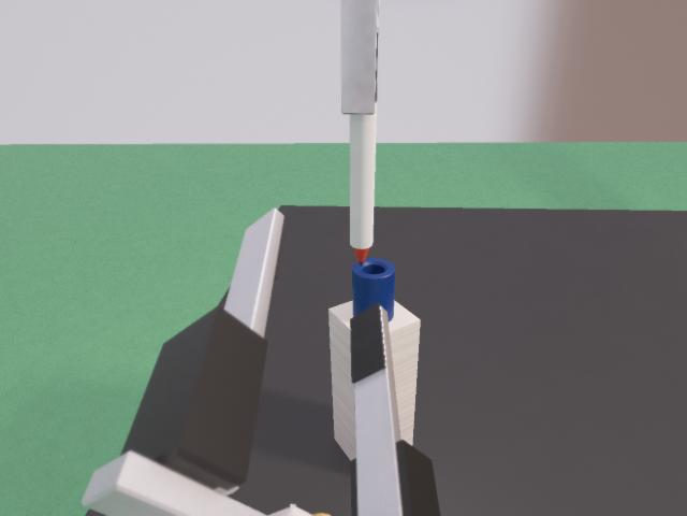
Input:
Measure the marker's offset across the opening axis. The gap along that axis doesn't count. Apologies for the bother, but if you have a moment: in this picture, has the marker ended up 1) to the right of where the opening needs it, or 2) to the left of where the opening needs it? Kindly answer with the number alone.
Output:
2

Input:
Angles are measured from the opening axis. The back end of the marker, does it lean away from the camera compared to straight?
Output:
No

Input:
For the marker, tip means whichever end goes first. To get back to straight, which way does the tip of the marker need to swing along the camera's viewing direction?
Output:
Toward the camera

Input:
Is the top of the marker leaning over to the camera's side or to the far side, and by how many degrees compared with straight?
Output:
To the camera's side, 8 degrees.
